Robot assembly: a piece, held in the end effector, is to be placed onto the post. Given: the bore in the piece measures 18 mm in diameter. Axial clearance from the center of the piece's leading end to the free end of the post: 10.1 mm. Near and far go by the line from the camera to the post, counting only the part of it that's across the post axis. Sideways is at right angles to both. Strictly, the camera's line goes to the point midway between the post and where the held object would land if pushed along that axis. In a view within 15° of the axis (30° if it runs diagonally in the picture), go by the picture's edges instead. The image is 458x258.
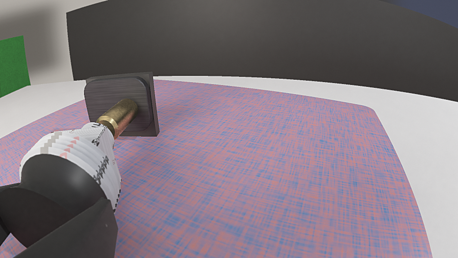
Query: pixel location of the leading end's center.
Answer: (96, 140)
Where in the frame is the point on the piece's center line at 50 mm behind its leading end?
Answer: (64, 195)
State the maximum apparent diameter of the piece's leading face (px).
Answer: 38 px
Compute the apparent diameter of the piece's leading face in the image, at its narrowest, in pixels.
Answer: 31 px
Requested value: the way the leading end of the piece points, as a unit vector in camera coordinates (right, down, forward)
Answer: [-0.20, -0.43, 0.88]
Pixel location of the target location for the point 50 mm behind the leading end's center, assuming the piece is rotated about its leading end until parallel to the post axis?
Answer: (47, 193)
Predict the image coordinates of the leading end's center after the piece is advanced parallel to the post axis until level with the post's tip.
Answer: (104, 132)
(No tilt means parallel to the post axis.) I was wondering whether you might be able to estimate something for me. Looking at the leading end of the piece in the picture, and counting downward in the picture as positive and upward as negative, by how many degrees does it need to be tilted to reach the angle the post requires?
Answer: +6.9°
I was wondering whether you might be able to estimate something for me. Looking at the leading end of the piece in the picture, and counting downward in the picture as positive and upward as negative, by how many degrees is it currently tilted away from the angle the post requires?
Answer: -6.9°
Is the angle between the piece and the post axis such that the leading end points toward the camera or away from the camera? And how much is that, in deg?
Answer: Away, 9.0 degrees
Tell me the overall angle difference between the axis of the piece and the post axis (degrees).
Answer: 11.4 degrees
